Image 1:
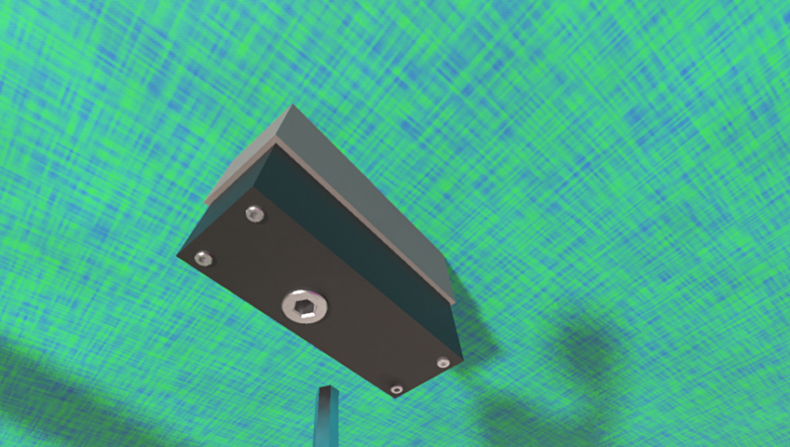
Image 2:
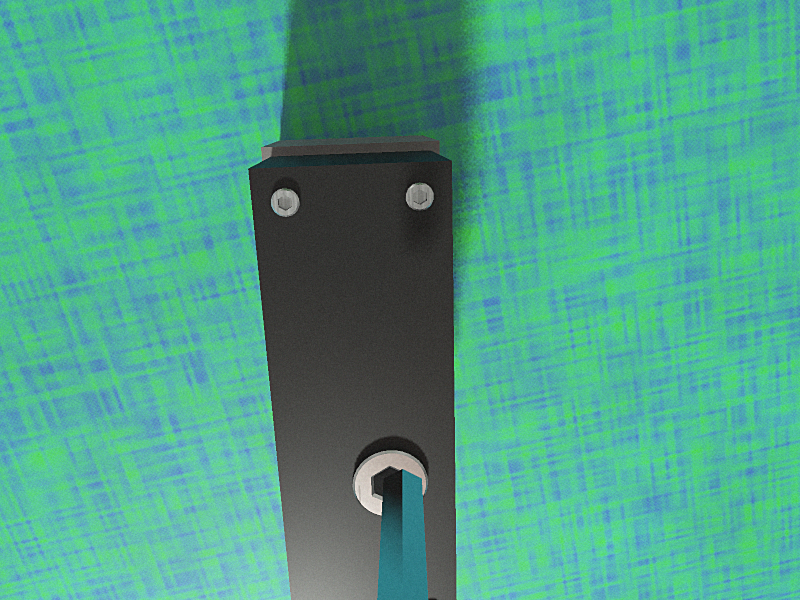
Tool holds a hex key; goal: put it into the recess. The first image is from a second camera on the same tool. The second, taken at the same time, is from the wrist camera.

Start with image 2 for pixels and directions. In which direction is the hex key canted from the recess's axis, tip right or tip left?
right
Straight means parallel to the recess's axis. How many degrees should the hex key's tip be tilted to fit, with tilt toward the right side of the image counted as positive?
-4°
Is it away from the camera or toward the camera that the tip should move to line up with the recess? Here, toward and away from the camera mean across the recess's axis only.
away
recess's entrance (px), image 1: (304, 308)
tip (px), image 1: (327, 391)
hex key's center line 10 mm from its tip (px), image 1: (326, 425)
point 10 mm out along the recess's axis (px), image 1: (299, 334)
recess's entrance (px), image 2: (390, 485)
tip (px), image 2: (402, 486)
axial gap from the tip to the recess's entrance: 21.2 mm
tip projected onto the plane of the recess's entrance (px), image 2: (393, 419)
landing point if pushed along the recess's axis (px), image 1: (333, 331)
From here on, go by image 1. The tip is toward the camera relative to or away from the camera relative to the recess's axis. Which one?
away
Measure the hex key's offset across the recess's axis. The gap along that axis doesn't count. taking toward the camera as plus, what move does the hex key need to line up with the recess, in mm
+9.1 mm
